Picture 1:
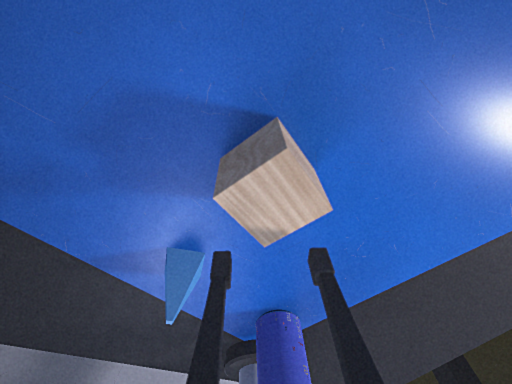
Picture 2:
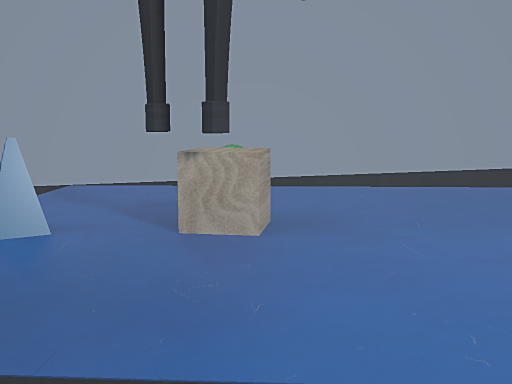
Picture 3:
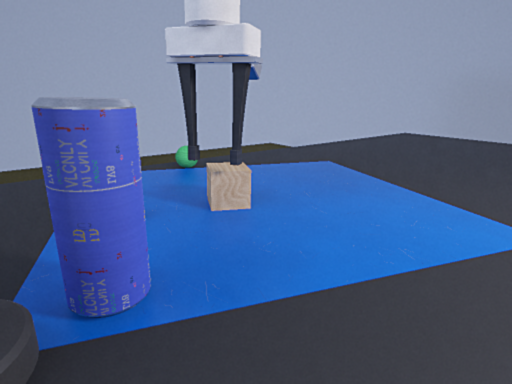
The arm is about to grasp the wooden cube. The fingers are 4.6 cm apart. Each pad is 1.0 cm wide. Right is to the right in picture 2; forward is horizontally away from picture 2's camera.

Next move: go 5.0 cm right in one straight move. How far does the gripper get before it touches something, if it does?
All the way
